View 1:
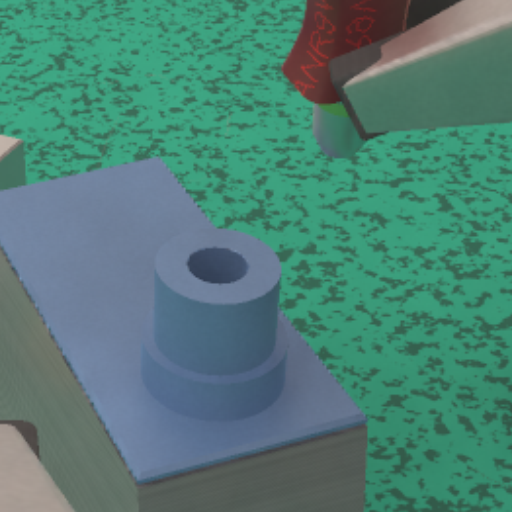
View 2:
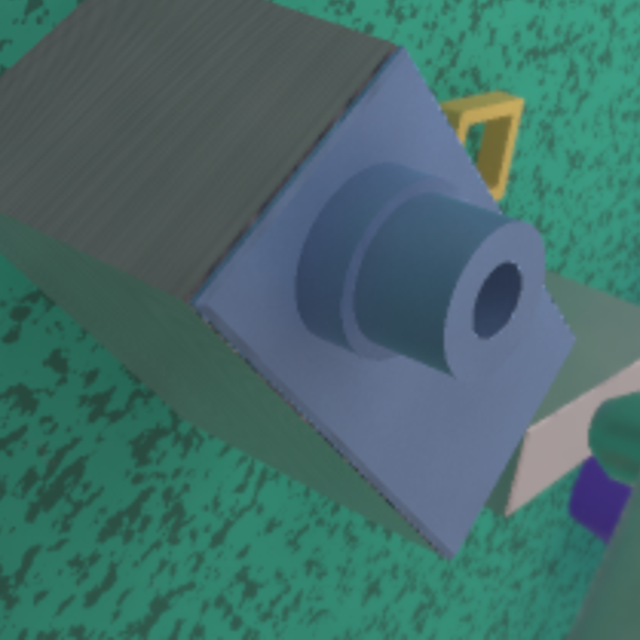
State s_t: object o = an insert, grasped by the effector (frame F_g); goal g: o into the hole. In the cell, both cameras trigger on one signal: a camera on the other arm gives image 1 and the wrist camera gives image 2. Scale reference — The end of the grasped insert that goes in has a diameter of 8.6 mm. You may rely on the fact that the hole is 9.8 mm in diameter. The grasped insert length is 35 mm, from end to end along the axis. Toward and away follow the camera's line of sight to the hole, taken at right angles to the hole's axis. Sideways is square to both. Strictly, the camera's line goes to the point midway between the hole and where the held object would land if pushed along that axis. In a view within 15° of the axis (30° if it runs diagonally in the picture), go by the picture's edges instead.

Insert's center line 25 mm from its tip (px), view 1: (356, 8)
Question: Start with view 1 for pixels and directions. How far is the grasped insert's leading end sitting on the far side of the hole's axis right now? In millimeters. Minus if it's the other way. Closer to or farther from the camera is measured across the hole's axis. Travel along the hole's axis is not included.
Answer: -4.6
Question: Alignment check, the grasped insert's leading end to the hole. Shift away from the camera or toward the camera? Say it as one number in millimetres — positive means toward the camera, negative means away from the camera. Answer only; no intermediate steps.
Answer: -4.6
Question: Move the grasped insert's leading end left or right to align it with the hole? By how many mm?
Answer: Left, 17.3 mm
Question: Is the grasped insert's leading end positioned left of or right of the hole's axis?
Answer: Right
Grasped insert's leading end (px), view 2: (602, 425)
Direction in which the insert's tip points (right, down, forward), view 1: [0.04, 0.82, 0.57]
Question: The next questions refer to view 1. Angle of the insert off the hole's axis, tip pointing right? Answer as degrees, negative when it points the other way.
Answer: -1
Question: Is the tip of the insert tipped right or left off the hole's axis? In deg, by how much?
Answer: Left, 1 degree
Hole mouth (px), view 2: (498, 300)
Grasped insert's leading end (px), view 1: (338, 147)
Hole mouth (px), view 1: (217, 264)
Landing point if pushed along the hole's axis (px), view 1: (324, 292)
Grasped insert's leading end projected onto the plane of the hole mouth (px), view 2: (401, 341)
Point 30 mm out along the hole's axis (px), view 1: (225, 110)
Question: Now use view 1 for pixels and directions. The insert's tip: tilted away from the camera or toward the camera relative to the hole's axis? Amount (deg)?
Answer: Away, 5 degrees
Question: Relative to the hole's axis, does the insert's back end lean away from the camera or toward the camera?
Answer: Toward
